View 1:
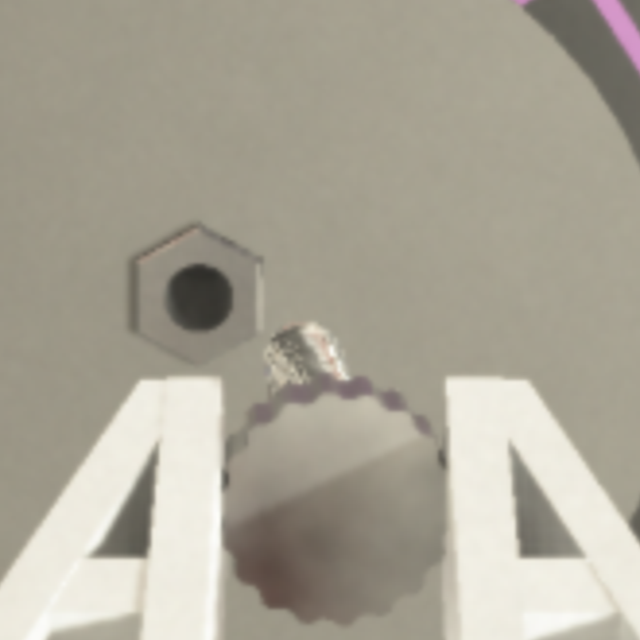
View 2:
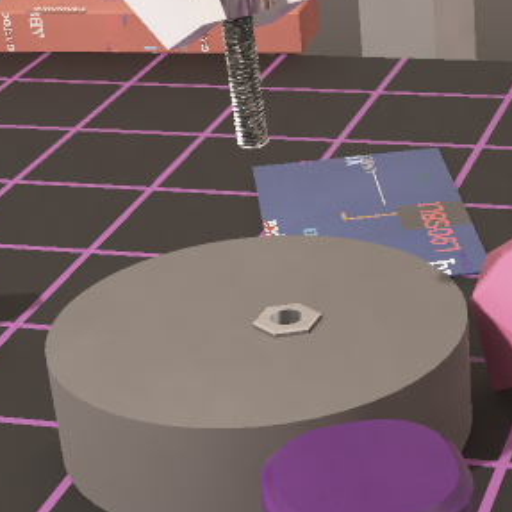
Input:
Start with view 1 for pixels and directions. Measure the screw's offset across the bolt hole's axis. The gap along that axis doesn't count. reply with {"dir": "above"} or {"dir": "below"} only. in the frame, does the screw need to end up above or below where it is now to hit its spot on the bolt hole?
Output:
{"dir": "below"}
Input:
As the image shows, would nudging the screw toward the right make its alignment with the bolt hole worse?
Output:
Yes
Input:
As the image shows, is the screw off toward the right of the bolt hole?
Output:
Yes
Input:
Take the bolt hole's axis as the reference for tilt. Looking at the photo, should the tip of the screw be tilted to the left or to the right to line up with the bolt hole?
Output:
To the right.
